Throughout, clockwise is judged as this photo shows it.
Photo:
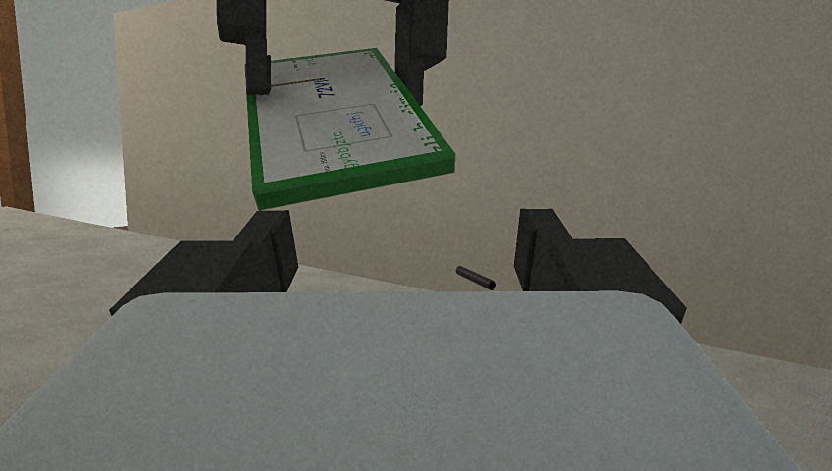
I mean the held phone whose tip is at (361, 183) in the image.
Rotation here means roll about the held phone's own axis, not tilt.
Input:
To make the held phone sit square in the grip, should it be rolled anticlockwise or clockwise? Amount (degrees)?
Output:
clockwise, 15 degrees
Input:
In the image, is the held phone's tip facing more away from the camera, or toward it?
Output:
toward
